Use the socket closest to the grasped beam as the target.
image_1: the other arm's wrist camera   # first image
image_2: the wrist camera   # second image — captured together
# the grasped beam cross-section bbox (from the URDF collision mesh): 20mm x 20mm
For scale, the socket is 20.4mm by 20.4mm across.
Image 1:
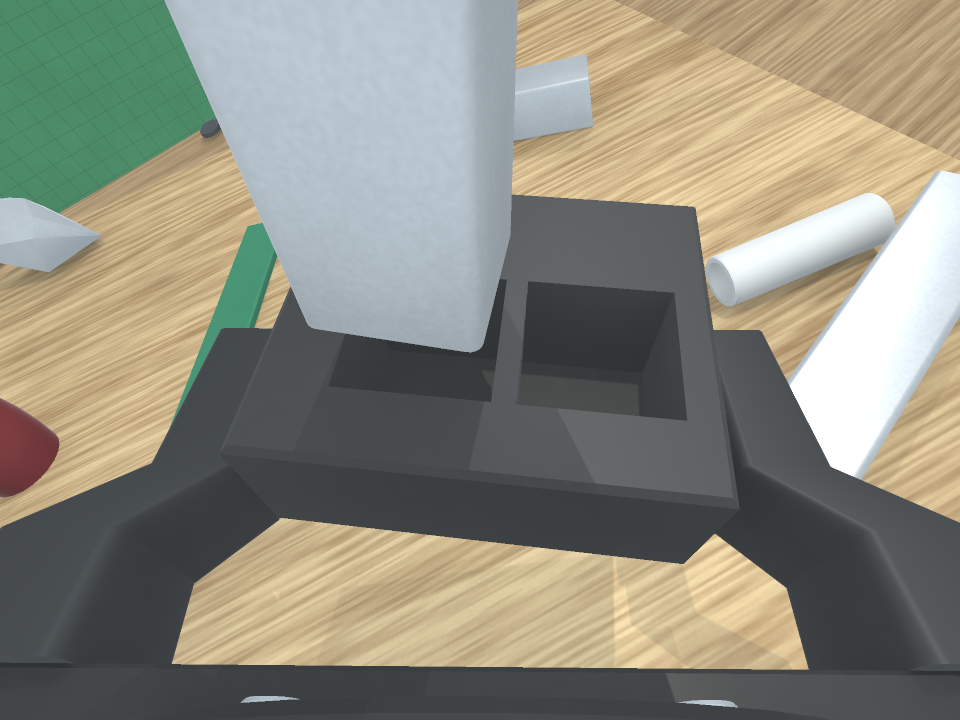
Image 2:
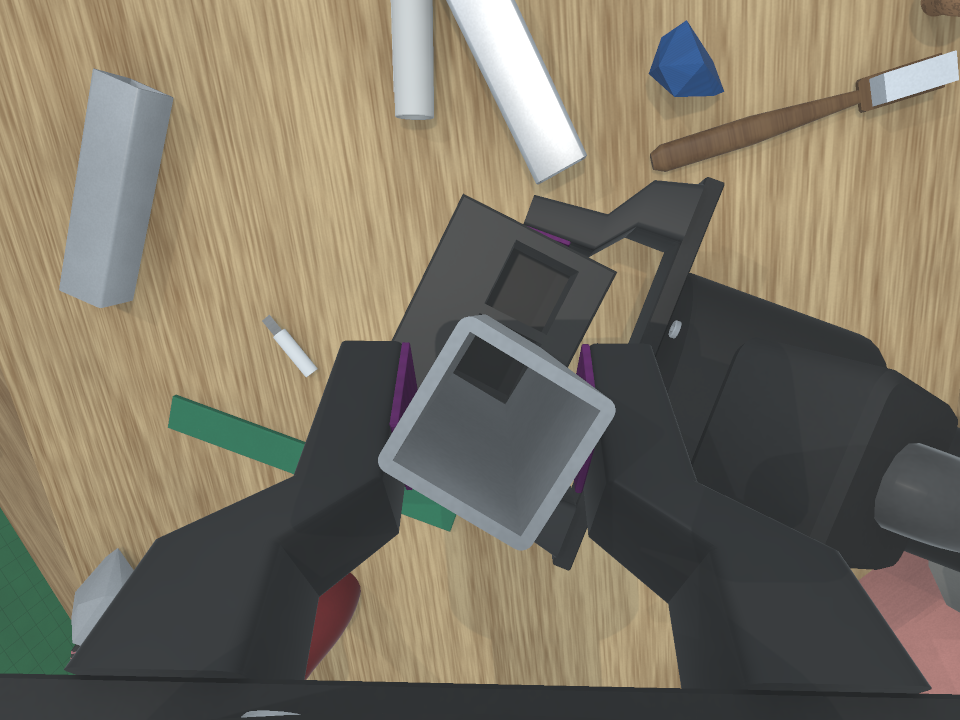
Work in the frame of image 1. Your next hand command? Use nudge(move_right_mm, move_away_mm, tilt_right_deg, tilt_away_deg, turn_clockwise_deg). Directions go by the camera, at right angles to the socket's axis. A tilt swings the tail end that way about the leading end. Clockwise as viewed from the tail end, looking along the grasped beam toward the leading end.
nudge(0.0, 0.0, 0, 0, -4)
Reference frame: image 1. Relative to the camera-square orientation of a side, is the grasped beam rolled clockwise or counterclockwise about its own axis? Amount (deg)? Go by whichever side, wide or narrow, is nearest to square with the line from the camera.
clockwise, 22°
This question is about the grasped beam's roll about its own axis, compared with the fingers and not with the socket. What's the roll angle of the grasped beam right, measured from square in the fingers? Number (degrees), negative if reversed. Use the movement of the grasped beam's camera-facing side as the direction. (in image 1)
-31
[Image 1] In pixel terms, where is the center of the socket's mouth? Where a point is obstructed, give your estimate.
[423, 329]
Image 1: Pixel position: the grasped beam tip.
[414, 273]
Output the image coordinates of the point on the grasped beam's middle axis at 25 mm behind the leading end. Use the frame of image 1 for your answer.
[377, 55]
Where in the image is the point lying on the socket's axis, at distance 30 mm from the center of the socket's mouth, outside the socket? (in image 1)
[389, 119]
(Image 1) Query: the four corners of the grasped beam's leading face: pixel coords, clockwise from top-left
[360, 207], [512, 226], [480, 354], [302, 326]
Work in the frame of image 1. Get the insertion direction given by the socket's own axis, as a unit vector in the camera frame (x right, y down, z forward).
[0.01, 0.57, 0.82]
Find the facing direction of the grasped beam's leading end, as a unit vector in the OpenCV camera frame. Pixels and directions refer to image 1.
[0.01, 0.57, 0.82]
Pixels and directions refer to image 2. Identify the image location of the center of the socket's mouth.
[495, 359]
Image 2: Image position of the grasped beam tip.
[494, 362]
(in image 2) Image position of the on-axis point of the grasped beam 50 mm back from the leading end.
[495, 387]
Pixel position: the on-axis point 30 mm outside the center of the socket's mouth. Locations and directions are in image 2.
[494, 369]
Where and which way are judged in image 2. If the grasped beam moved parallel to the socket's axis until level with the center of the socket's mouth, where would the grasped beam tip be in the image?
[495, 359]
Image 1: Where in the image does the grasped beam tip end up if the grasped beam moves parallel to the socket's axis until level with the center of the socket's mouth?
[423, 329]
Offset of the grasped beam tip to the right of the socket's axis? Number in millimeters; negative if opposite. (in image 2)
0.0
